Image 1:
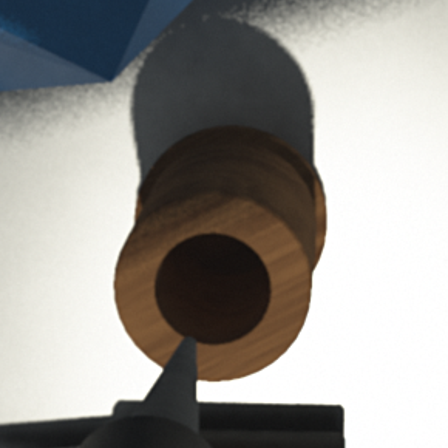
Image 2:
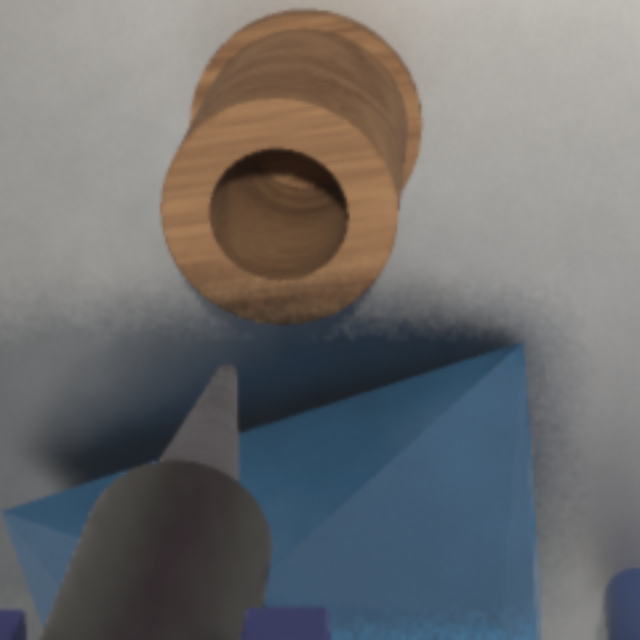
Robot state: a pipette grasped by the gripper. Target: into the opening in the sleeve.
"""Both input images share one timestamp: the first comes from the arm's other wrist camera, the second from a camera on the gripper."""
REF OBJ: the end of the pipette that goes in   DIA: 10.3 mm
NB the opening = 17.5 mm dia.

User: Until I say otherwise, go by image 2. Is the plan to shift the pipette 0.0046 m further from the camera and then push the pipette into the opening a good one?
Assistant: No. That move goes the wrong way. Tilt the pipette's tail end 2° further from the camera, pivoting on its tip. Move the pipette 0.0046 m nearer to the camera. Then push it straight in.
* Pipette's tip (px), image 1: [188, 344]
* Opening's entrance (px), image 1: [212, 289]
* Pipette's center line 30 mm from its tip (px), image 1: [159, 446]
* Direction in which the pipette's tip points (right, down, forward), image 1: [-0.02, -0.27, 0.96]
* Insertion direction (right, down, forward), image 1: [-0.03, -0.23, 0.97]
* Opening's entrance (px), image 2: [279, 215]
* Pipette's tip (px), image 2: [226, 373]
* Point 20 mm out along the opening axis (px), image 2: [262, 270]
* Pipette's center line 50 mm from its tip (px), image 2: [162, 603]
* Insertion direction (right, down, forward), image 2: [0.00, -0.31, 0.95]
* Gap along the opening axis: 0.0400 m
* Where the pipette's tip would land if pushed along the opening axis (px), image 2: [266, 247]
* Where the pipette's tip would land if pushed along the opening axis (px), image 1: [213, 259]
